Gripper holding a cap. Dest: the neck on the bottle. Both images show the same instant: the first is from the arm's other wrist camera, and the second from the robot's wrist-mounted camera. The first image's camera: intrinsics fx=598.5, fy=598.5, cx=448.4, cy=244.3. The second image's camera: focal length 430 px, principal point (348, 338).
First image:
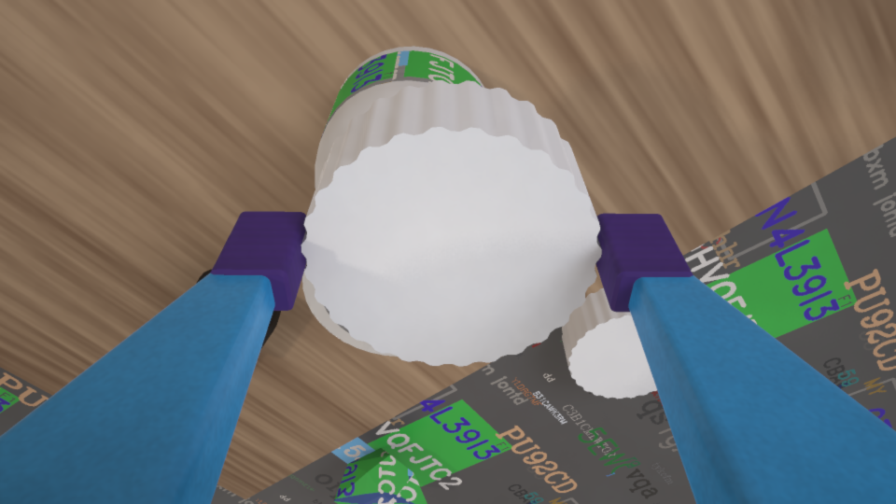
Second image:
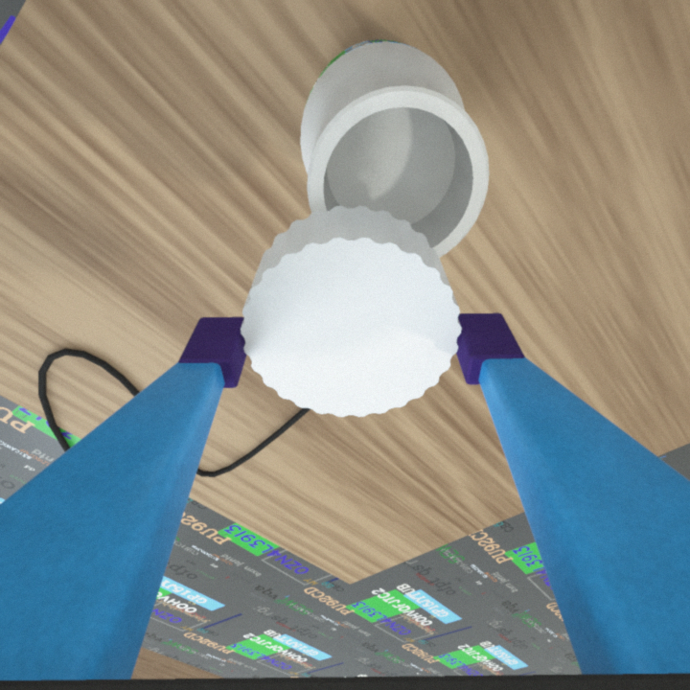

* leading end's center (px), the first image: (450, 205)
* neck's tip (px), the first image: (397, 292)
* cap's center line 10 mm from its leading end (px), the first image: (451, 238)
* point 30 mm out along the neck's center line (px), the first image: (386, 412)
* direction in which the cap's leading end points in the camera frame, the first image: [0.00, -0.59, 0.81]
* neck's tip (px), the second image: (397, 190)
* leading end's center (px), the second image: (350, 299)
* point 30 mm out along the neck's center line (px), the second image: (416, 250)
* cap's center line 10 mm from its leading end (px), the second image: (350, 322)
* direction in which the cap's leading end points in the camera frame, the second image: [0.00, -0.59, 0.81]
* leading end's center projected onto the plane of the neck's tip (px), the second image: (350, 289)
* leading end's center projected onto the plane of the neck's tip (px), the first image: (450, 191)
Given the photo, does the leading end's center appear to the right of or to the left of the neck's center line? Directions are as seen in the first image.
right
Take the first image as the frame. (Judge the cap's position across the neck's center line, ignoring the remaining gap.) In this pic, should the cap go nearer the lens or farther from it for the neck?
Farther
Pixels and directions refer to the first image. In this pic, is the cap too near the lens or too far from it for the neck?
Too near
